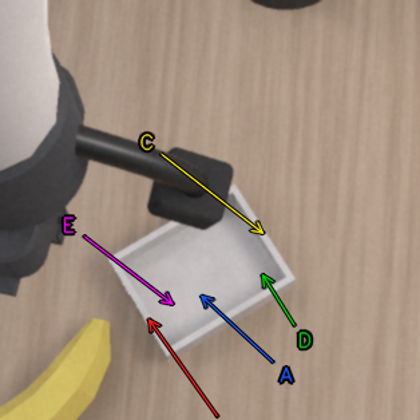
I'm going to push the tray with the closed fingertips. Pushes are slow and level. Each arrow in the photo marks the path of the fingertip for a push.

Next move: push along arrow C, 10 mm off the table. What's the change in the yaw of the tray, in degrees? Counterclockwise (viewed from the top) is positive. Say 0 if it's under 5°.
-37
